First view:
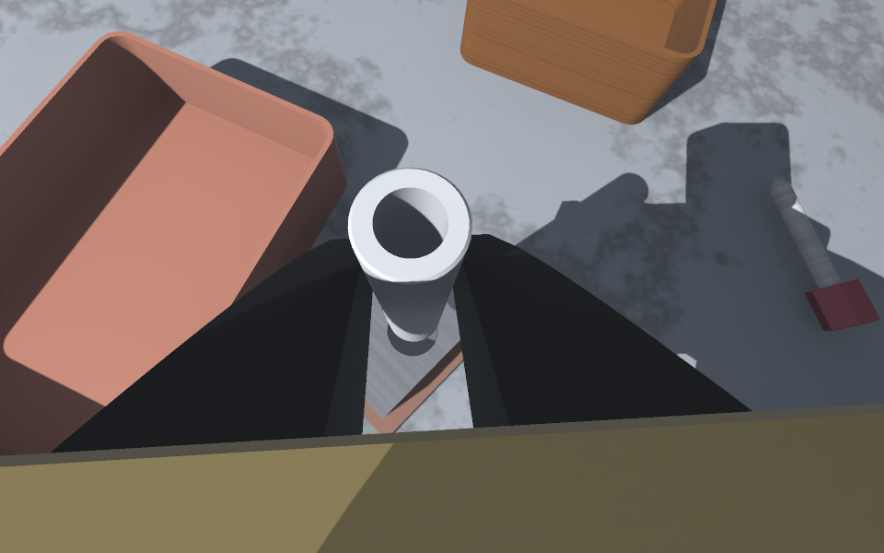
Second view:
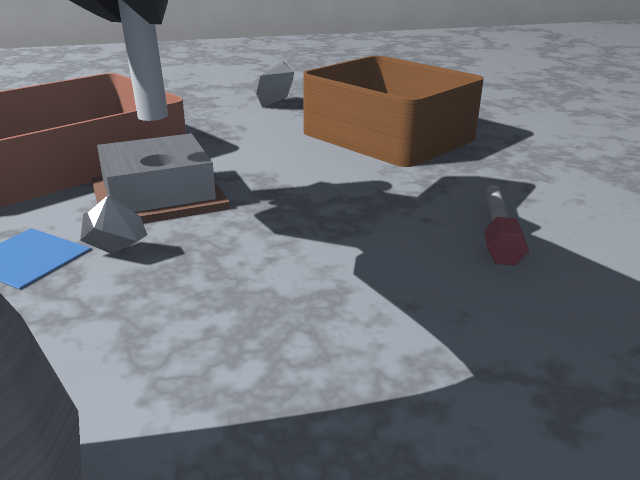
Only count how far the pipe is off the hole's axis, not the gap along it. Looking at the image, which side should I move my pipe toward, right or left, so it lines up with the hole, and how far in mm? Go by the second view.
Left, 0.7 mm

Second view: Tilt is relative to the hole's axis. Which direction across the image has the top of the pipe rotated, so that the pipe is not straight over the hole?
Left

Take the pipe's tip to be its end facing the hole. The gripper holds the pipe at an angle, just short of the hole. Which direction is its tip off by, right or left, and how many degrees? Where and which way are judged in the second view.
Right, 2 degrees
